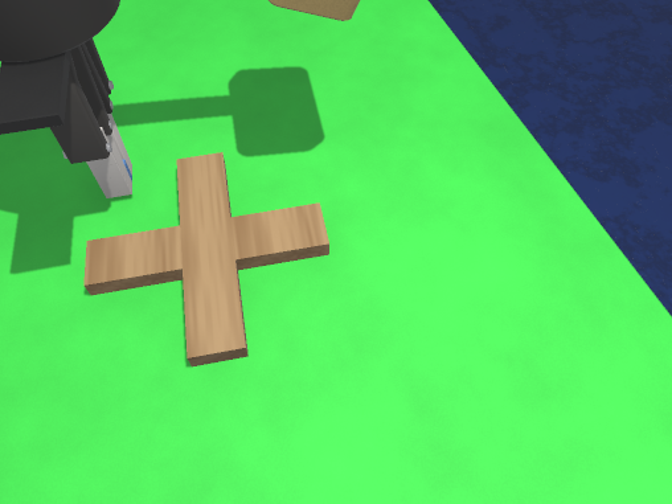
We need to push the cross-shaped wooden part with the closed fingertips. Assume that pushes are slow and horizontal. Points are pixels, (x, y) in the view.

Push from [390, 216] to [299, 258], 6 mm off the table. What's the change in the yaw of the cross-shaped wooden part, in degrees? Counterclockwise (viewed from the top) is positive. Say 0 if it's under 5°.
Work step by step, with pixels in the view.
In the view, it goes mostly left.
The center of mass is at [208, 247].
The push's line passes below the center of mass.
Pushing left, below the center of mass, turns it clockwise.
Answer: -6
